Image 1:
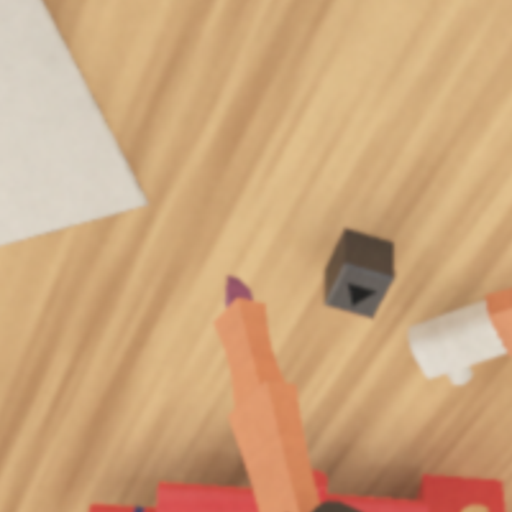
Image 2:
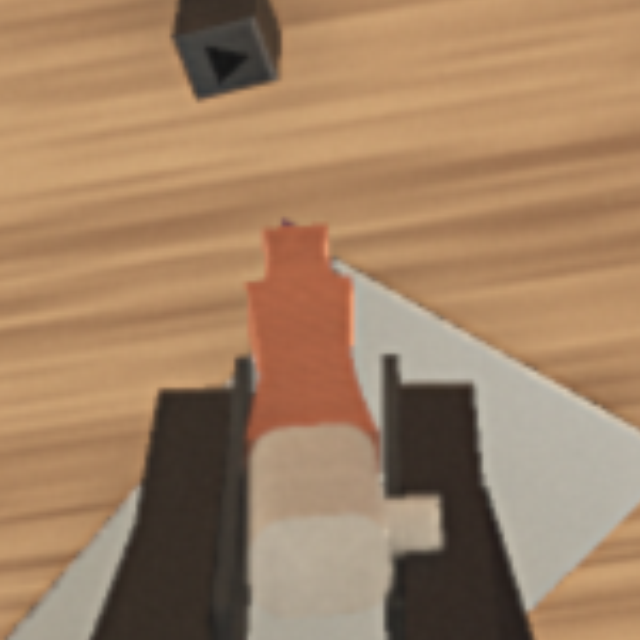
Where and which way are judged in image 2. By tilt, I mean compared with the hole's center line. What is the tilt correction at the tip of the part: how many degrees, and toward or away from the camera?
21° toward the camera
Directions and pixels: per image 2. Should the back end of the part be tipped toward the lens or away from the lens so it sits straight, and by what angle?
Away from the lens, 21°
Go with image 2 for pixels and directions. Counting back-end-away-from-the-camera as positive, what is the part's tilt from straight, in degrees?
-21 degrees
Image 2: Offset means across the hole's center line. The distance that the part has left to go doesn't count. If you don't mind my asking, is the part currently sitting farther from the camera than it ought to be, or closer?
farther
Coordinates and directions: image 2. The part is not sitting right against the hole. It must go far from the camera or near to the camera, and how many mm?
Near to the camera, by 15 mm.
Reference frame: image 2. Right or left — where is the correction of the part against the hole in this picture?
Left
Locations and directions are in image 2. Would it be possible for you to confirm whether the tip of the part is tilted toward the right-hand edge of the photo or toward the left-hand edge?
It is tilted toward the left-hand edge.
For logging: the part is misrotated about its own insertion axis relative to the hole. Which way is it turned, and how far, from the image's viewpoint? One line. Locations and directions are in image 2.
clockwise 15 degrees
